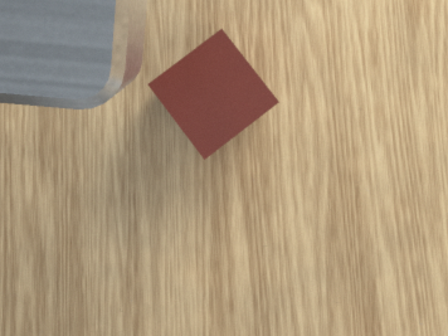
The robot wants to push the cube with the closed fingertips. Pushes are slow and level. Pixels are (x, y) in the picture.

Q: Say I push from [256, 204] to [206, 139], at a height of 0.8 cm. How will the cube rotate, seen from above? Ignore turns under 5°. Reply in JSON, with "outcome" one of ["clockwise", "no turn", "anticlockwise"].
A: {"outcome": "clockwise"}
